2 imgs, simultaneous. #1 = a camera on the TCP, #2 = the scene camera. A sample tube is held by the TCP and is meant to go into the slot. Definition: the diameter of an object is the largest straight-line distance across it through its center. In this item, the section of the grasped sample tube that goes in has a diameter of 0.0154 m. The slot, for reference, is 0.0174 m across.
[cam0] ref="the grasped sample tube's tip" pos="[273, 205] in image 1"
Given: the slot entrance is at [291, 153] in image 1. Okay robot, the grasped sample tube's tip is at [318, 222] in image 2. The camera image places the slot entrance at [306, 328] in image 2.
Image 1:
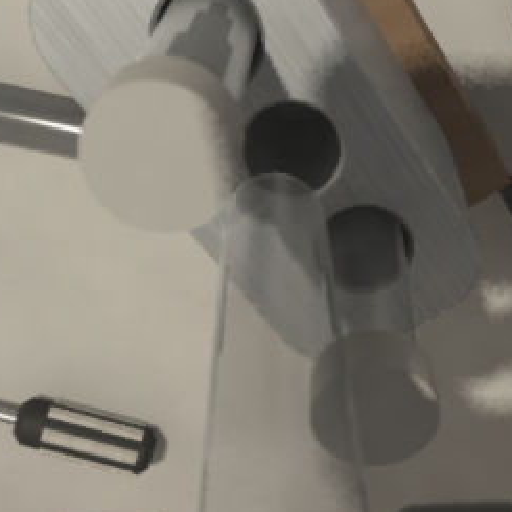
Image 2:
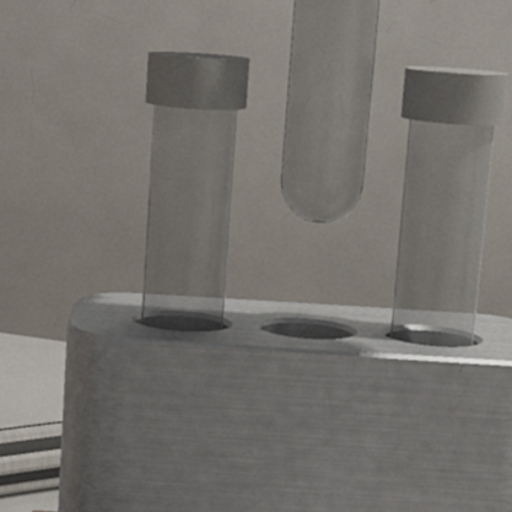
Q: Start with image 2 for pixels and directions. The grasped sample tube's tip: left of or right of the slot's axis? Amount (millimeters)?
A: right, 0.7 mm
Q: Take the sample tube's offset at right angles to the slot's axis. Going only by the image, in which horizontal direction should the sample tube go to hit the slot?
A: Leftward
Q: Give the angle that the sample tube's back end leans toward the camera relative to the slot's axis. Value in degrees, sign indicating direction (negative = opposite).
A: 4.4
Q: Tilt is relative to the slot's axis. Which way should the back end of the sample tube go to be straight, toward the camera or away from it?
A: Away from the camera, by 4.4°.
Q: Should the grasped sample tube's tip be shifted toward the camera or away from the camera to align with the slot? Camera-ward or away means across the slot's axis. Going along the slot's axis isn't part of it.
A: toward
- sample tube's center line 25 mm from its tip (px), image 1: [276, 281]
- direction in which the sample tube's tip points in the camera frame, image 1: [-0.02, -0.58, 0.81]
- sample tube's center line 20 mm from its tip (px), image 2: [327, 115]
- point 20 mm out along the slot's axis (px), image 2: [315, 222]
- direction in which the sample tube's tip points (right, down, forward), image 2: [-0.05, 0.96, 0.27]
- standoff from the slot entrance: 19.8 mm
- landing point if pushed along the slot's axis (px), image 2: [310, 326]
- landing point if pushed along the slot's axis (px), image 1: [279, 155]
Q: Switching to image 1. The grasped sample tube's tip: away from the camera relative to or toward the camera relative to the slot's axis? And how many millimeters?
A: away, 0.6 mm
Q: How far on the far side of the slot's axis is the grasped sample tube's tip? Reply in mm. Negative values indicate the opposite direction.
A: 0.6
